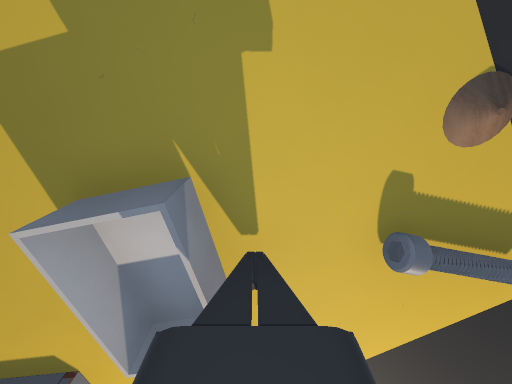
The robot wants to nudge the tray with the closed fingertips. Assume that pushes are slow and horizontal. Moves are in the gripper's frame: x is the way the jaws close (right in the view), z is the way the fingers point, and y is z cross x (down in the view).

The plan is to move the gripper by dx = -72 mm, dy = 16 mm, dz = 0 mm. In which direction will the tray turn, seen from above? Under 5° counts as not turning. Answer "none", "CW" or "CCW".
none

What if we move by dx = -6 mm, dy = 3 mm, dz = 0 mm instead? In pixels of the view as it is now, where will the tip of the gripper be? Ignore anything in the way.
(247, 257)

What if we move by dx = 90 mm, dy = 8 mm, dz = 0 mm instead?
(360, 262)

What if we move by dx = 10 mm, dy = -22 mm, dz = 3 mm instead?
(267, 229)

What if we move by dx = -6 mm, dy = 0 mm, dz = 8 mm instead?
(247, 248)

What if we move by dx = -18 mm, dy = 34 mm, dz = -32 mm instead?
(230, 319)
